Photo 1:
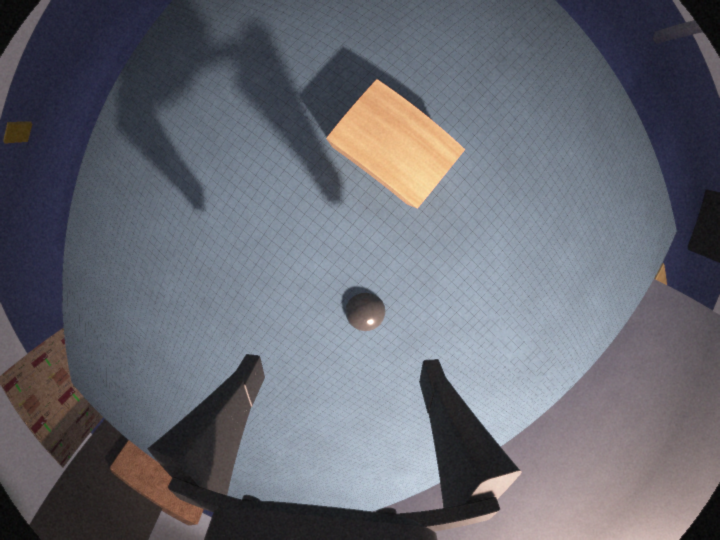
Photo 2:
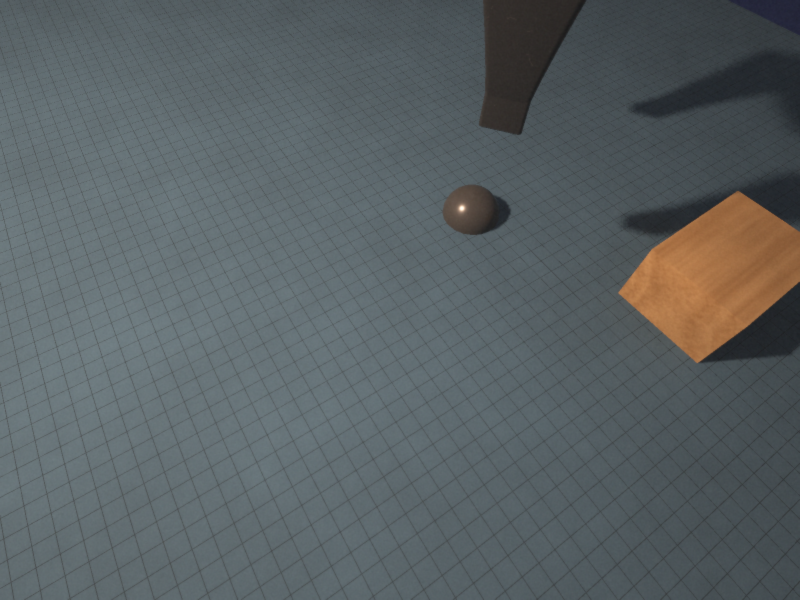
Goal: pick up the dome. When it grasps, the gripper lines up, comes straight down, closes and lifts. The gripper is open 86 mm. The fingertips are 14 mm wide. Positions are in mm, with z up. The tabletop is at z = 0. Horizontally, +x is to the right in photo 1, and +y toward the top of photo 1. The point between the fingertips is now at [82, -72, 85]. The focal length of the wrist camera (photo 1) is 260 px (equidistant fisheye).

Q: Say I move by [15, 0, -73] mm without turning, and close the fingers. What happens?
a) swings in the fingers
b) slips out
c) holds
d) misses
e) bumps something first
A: b

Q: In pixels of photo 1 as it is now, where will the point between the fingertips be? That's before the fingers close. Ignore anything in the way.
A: [366, 310]

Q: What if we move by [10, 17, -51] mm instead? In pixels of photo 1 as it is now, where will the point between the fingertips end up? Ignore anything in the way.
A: [359, 302]

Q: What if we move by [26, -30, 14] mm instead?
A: [387, 427]

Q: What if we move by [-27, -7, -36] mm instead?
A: [303, 344]

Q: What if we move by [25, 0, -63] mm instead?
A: [380, 316]
